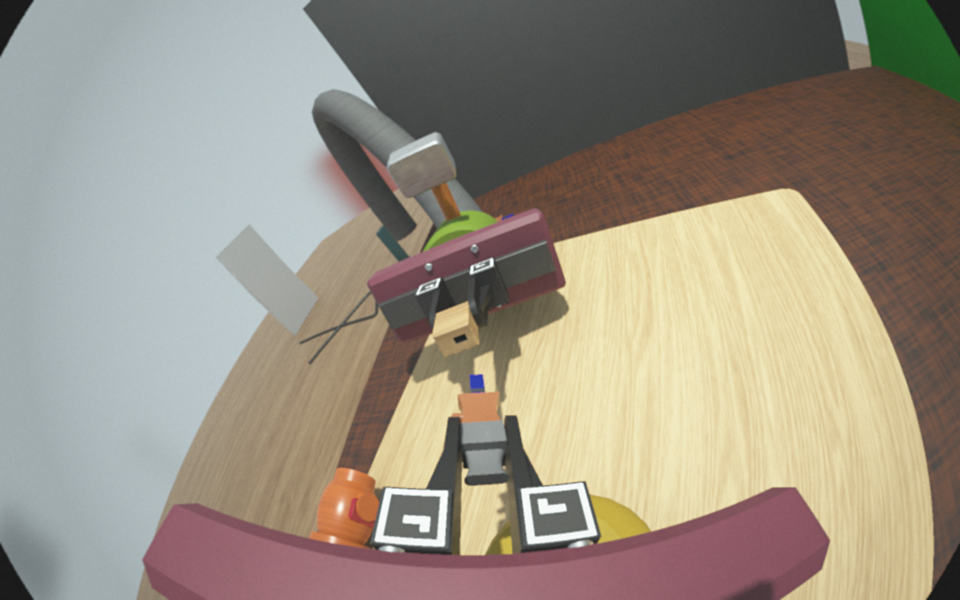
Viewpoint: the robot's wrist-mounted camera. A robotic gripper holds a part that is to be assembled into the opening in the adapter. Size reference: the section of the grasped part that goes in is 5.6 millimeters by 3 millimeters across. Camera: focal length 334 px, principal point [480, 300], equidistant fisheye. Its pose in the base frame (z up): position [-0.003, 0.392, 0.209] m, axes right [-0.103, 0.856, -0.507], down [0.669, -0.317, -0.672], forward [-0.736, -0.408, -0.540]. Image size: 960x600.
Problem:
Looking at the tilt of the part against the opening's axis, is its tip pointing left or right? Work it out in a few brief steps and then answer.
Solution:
Tip at [476, 377]
50 mm back along its center line: [485, 472]
If it were straight, that would be at [481, 473]
The difference has a component of 4.6 px right
At about 3.34 px/mm, that's 4.6 / 3.34 = 1.4 mm
Its back end leans asin(1.4 / 50) = 2° that way, so its tip points left
So: left

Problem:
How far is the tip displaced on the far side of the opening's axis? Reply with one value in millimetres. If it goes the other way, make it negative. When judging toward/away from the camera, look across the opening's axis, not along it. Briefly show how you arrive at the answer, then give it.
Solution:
Tip at [476, 377], opening at [460, 338]
Gap along the axis ≈ 28.2 mm
Pushed straight in, it lands at [474, 343]
Its miss has a component of 4.3 px away from the camera
Scale that way ≈ 1.77 px/mm
Offset = 4.3 / 1.77 = 2.4 mm
So: 2.4

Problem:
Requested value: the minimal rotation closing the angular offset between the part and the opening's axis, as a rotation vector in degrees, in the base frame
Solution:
[0, 0, -2]

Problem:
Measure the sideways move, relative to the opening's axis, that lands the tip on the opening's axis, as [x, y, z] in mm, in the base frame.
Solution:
[0.1, -4.8, 5.7]

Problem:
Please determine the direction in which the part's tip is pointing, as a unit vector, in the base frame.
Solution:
[-0.93, -0.31, -0.21]

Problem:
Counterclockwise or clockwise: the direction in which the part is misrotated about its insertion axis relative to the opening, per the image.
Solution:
clockwise

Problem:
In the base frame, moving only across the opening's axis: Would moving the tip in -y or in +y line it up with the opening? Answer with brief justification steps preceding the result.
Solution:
Move right ≈ -7.0 mm, along [-0.13, 0.84, -0.52]
Move away from the camera ≈ -2.4 mm, along [0.33, -0.46, -0.82]
y: -7.0 × 0.84 + -2.4 × -0.46 = -4.8 mm
So: -y

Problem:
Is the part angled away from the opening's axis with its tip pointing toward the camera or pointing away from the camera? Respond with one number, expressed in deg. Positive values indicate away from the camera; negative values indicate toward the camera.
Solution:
1
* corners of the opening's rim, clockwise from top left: [453, 338], [464, 333], [467, 339], [456, 343]
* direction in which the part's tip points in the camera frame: [-0.06, -0.38, 0.92]
